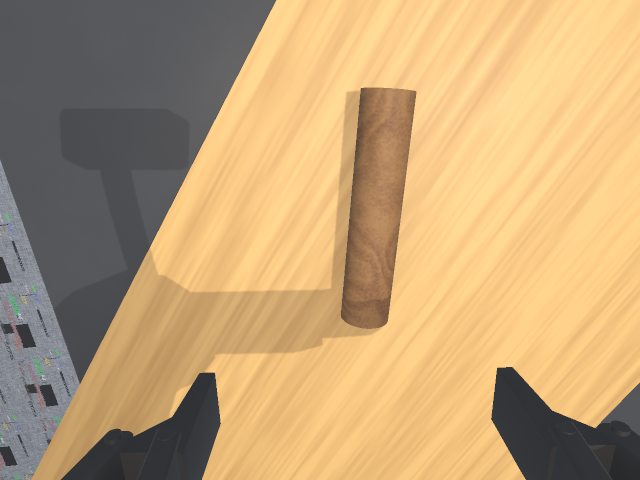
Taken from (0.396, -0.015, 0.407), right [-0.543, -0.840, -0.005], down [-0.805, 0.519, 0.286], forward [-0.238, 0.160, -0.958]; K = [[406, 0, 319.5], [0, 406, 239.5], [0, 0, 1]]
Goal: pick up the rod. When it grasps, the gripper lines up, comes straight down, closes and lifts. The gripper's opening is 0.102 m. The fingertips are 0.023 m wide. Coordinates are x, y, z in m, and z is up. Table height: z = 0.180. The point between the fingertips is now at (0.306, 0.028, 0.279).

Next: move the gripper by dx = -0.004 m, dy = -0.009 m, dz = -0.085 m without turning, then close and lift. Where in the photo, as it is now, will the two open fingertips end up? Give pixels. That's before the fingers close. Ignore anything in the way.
(271, 298) and (450, 295)

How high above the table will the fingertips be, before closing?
0.014 m

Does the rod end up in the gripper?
Yes.

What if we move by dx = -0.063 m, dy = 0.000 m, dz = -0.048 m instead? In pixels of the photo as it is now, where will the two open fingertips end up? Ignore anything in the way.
(313, 423) and (509, 419)
